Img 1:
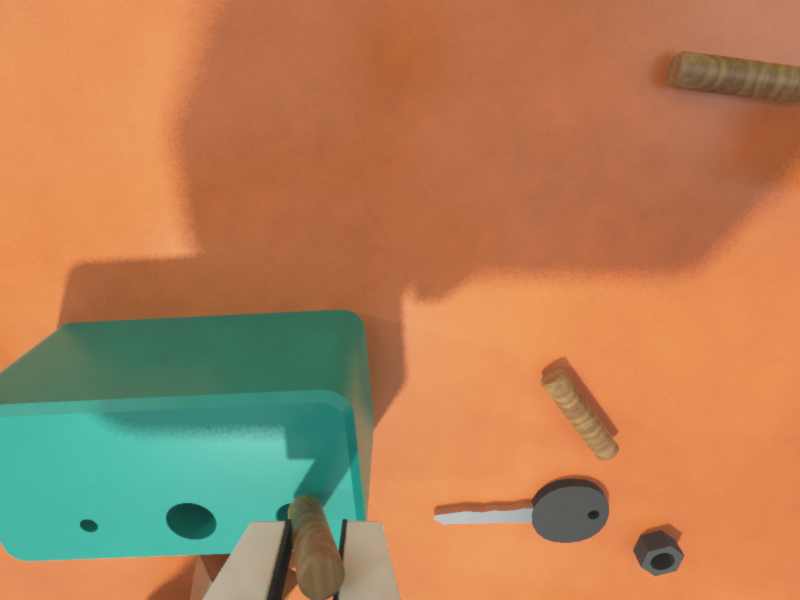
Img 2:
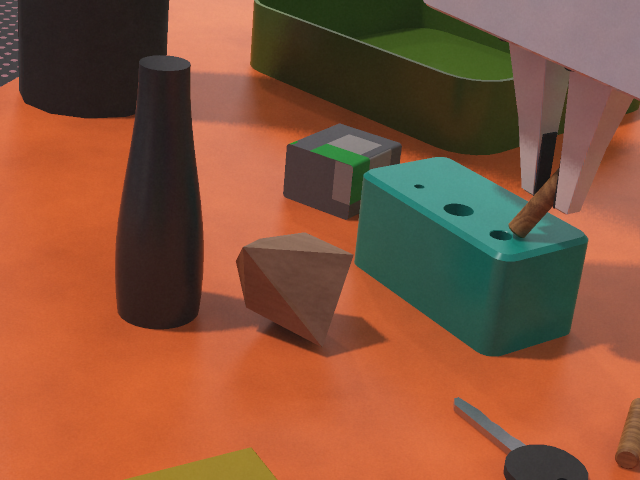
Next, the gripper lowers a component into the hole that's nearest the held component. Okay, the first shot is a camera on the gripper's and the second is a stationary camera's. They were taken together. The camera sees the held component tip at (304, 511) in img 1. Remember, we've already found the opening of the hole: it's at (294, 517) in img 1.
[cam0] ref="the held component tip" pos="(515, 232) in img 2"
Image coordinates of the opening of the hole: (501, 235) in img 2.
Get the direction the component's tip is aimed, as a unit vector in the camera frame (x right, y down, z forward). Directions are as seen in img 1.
[-0.26, 0.08, 0.96]
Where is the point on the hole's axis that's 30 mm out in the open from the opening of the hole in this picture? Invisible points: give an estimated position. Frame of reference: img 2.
(513, 159)
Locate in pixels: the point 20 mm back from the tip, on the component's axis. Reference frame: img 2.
(551, 191)
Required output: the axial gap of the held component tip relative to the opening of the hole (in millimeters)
1.8 mm
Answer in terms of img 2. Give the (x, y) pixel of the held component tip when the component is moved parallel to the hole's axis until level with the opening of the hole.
(514, 236)
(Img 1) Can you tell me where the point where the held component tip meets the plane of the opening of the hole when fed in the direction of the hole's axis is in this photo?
(306, 504)
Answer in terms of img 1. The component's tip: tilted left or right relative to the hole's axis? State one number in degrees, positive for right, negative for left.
-8
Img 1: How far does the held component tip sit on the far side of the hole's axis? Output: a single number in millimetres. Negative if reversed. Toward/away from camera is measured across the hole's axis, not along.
-4.5
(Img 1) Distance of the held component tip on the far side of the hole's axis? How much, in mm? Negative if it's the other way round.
-4.5
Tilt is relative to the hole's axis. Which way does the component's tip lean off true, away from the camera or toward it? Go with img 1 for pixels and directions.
Away
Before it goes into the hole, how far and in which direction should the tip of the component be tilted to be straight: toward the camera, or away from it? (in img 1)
32° toward the camera
